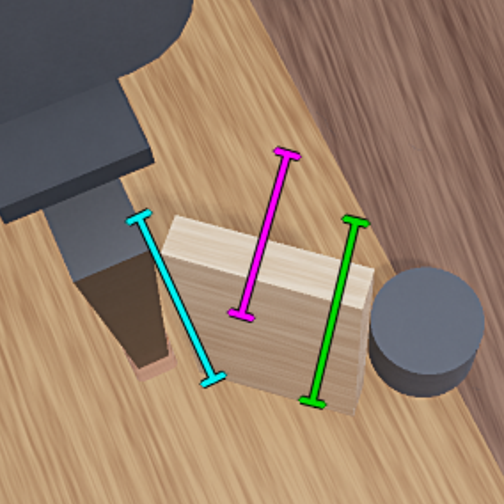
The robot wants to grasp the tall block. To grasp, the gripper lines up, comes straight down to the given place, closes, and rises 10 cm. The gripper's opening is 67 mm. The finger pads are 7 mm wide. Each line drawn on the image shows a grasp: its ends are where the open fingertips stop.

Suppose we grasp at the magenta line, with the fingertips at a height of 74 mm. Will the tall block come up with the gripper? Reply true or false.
false
